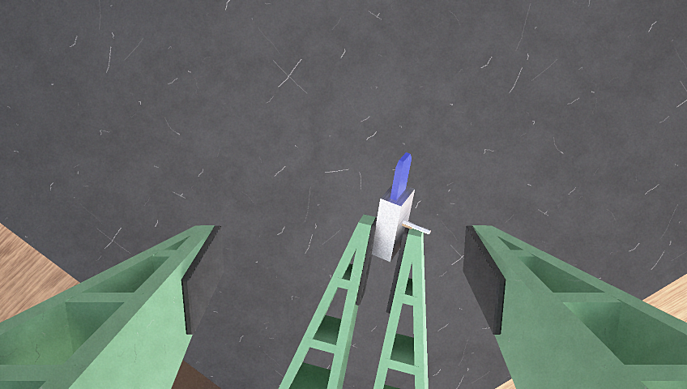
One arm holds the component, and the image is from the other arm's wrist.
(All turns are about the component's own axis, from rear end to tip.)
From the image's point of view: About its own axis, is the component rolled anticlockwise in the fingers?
no

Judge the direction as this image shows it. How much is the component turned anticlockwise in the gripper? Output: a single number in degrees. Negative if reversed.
-13.8
